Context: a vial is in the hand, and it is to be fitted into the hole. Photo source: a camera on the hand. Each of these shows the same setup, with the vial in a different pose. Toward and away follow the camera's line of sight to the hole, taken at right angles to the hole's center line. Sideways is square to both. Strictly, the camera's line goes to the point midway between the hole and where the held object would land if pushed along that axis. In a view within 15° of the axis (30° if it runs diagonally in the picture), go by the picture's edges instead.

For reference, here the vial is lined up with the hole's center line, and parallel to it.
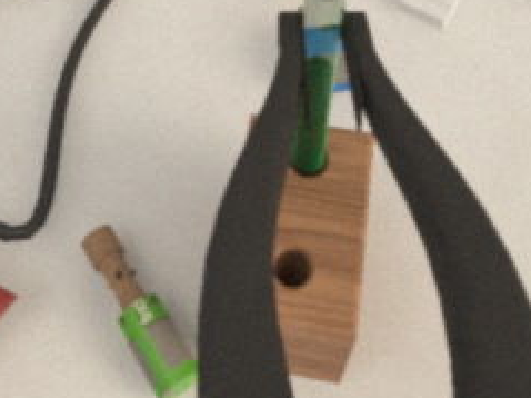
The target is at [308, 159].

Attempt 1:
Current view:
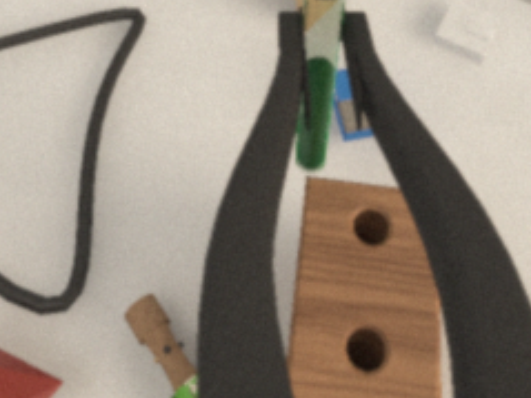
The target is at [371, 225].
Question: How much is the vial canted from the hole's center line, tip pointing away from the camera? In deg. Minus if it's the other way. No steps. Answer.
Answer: 0

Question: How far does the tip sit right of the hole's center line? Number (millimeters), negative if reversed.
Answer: -22.2

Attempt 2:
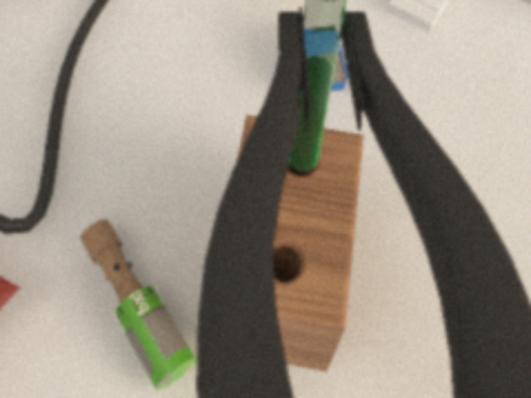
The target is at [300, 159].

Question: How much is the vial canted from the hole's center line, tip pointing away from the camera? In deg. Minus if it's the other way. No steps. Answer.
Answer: -1

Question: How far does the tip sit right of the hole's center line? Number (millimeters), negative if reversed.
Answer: 0.8

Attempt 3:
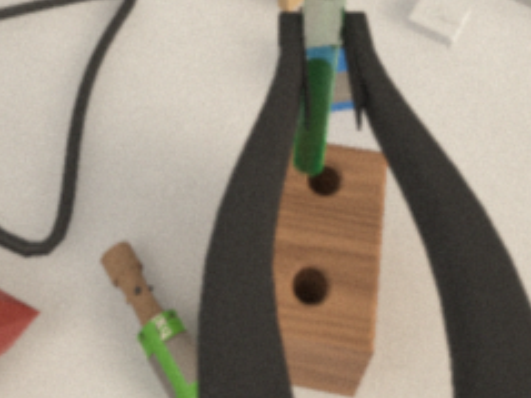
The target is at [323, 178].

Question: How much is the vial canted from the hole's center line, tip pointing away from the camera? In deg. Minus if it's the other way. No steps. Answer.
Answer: -1

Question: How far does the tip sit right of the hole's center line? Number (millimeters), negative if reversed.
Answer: -5.7

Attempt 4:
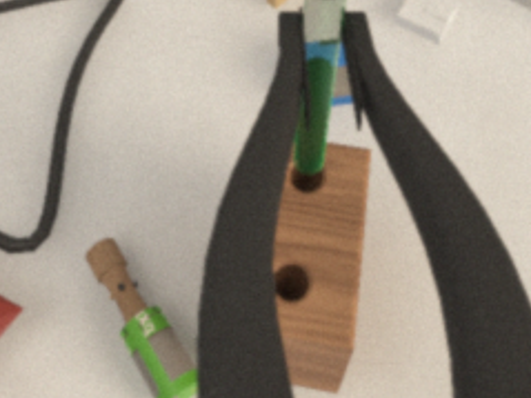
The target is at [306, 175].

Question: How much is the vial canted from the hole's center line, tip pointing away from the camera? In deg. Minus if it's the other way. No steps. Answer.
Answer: 0

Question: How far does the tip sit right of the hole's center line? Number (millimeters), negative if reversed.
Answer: 0.2

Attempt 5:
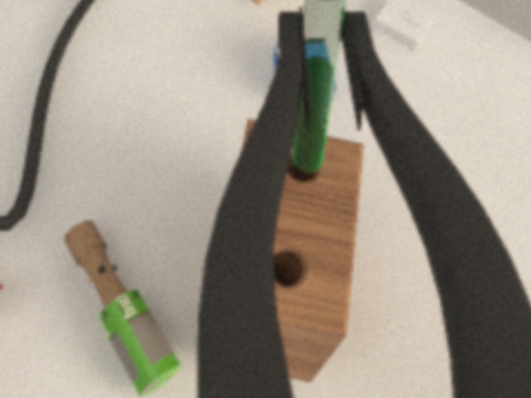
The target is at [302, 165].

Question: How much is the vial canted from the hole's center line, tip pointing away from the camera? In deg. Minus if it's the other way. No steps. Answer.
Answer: 3

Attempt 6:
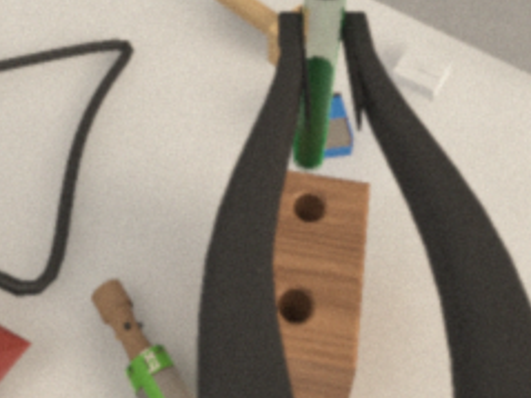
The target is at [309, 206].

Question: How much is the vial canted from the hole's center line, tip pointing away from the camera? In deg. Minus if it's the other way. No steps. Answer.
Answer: 8

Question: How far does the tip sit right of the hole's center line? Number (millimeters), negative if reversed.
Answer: -1.8

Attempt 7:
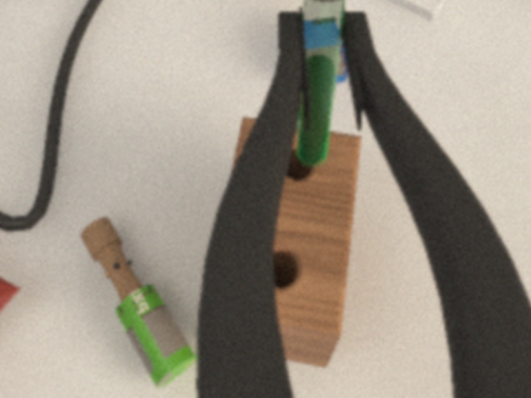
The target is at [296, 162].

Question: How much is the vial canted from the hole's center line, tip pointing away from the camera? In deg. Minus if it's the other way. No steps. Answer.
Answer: -2

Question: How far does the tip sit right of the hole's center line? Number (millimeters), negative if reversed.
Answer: 4.6
